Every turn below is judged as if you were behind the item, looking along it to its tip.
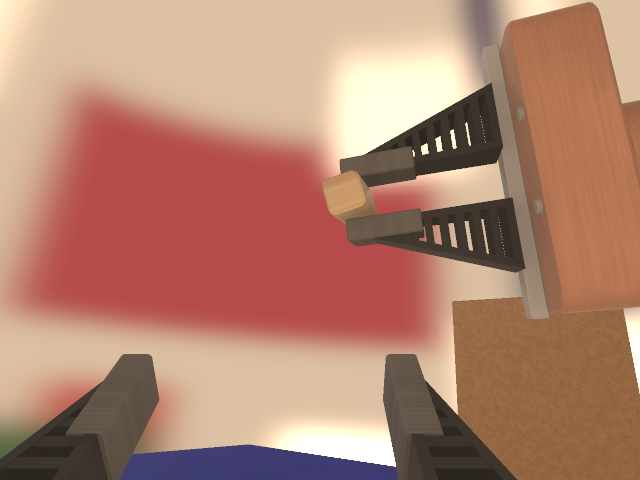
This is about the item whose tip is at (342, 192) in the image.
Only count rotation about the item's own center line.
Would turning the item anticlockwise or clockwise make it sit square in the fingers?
anticlockwise
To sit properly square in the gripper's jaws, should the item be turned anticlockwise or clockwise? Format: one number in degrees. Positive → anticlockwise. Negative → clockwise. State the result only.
+10
